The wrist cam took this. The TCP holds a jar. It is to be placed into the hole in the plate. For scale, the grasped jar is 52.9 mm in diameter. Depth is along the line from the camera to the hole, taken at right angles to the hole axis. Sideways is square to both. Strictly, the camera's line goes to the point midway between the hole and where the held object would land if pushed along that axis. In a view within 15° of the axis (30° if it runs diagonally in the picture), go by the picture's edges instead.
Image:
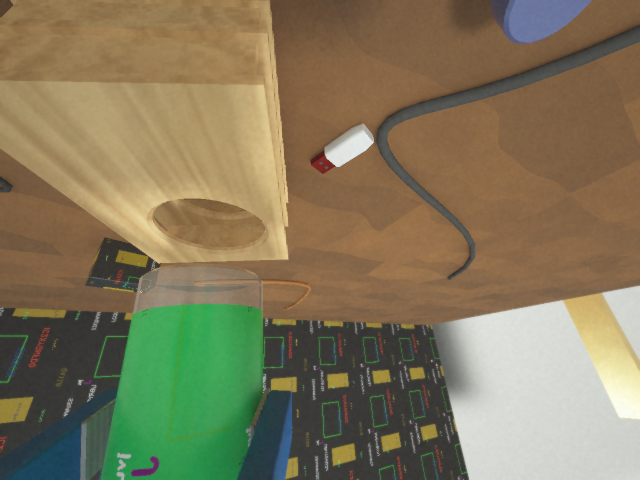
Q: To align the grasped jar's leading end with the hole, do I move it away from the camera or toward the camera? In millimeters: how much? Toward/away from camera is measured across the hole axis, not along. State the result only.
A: away, 2.6 mm
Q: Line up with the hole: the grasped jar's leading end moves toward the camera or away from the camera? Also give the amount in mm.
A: away, 2.6 mm
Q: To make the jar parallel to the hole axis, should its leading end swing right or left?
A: right
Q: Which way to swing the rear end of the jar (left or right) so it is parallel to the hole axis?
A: left
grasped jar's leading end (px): [206, 280]
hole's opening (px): [212, 231]
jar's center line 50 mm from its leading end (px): [195, 400]
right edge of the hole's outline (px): [263, 239]
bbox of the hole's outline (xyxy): [151, 201, 265, 253]
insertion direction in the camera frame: [-0.05, -0.89, 0.44]
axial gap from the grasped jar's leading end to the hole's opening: 27.8 mm
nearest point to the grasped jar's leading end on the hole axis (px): [204, 281]
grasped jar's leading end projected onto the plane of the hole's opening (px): [213, 229]
